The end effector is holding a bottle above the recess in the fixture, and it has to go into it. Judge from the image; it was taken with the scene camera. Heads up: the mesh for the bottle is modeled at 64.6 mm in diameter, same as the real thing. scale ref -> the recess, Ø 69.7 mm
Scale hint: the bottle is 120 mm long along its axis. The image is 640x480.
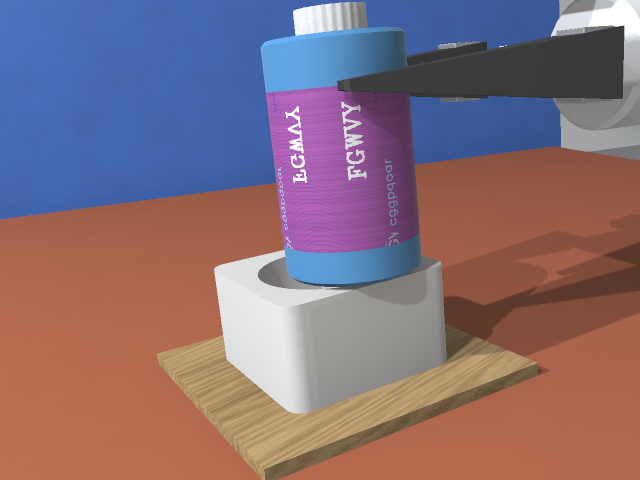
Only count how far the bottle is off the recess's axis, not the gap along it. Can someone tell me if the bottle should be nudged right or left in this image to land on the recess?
It should be nudged left.
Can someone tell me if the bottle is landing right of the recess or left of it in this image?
It's landing right of it.
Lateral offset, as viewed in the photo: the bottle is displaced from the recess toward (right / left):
Right
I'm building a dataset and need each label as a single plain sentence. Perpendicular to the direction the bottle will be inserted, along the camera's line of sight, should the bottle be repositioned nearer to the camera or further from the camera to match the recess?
It should be repositioned further from the camera.
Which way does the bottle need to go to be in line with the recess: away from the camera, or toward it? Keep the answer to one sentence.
It needs to go away from the camera.
